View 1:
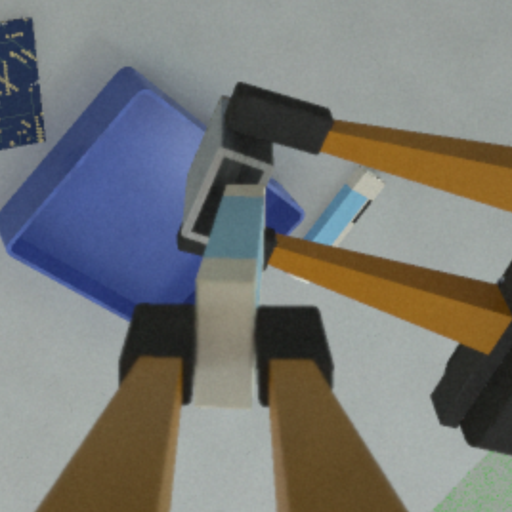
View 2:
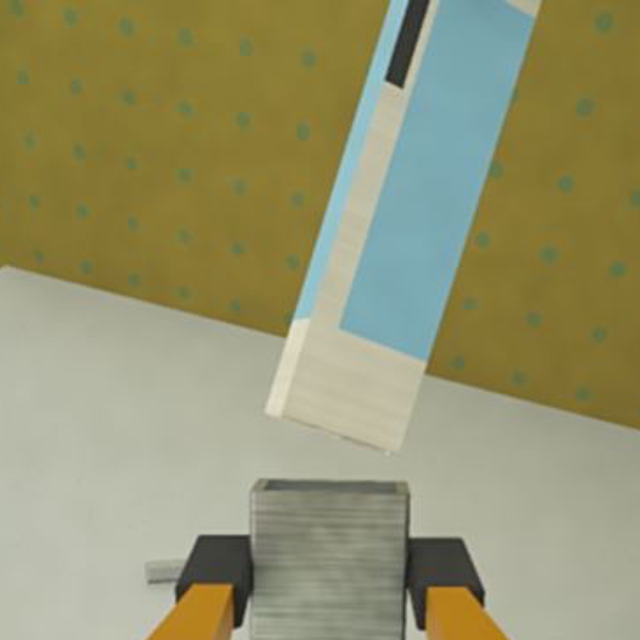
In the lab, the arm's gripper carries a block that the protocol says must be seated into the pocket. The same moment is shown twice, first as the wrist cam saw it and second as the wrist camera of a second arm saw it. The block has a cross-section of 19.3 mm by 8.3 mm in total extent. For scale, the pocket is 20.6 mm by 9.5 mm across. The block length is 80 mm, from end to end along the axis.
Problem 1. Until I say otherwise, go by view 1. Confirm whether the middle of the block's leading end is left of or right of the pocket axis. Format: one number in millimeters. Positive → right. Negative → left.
4.1

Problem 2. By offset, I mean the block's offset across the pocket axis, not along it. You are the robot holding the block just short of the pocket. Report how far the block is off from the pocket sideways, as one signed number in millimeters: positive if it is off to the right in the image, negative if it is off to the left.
+4.1 mm

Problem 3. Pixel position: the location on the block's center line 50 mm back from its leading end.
(234,290)

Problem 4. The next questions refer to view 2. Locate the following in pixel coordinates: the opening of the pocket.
(331,486)

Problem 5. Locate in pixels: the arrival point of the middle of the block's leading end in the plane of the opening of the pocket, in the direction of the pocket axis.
(329,491)

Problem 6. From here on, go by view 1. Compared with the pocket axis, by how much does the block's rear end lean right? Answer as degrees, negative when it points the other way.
-3

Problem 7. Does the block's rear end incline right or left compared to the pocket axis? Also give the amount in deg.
left, 3°

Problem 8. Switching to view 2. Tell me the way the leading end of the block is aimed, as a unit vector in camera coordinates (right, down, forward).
[-0.30, 0.95, 0.06]

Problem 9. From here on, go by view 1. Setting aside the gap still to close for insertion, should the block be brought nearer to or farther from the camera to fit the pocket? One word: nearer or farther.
nearer

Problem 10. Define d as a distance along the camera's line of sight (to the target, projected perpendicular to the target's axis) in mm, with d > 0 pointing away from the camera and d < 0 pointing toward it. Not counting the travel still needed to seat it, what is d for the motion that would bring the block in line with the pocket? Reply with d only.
-1.7

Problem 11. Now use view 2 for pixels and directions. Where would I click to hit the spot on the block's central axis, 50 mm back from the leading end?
(432,108)

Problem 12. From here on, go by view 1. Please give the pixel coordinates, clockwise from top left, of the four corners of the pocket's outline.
(224,156), (264,171), (229,244), (190,231)

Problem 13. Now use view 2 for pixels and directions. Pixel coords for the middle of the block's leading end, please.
(330,435)

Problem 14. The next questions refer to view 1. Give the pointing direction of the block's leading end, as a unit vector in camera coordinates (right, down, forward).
[0.09, -0.28, 0.96]

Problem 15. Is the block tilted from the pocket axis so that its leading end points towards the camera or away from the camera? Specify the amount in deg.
away, 19°

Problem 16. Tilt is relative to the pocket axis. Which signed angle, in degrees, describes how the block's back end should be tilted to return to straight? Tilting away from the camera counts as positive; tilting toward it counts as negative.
+19°

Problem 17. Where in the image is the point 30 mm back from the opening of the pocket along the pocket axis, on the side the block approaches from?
(225,275)

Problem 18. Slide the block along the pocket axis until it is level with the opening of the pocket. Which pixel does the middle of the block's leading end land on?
(245,208)

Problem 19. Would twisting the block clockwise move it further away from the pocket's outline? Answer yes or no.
No

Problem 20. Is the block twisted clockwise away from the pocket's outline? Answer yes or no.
No

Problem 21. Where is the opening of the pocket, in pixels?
(226,201)

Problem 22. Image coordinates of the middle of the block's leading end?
(245,228)

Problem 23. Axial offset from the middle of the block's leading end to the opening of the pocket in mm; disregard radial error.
8.5 mm

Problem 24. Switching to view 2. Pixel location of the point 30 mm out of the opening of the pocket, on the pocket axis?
(334,288)

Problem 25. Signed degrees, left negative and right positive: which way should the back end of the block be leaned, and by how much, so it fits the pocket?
-17°

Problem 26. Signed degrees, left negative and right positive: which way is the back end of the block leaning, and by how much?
+17°
